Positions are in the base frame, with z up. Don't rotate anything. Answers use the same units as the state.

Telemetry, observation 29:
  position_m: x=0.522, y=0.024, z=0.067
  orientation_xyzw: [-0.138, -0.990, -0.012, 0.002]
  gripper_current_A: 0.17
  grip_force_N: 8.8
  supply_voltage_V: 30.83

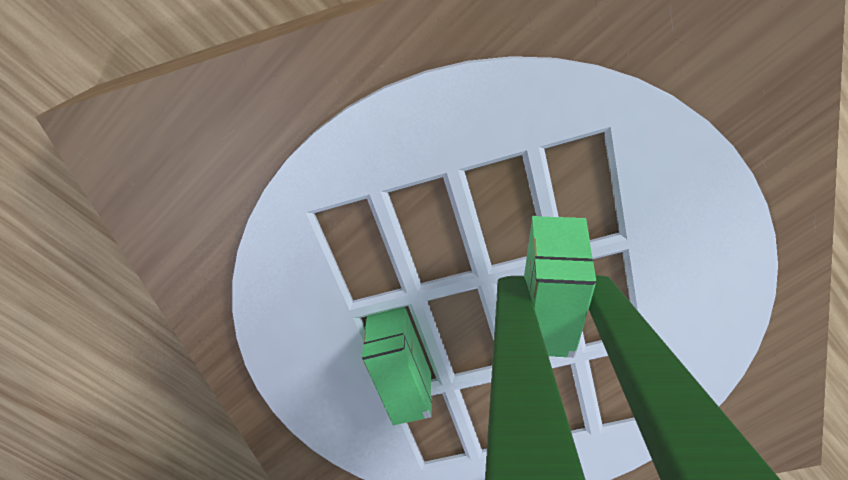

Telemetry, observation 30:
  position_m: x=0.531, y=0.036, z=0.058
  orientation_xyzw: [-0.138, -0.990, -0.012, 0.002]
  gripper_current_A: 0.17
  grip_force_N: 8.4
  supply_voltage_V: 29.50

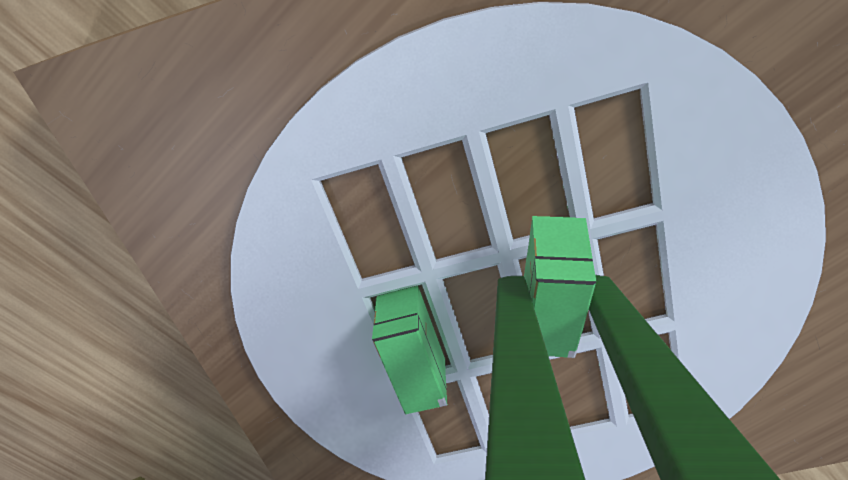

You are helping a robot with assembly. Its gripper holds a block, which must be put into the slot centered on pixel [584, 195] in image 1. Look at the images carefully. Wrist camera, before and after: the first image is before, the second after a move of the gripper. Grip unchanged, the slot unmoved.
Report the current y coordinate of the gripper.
0.036
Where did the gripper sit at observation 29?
x=0.522, y=0.024, z=0.067
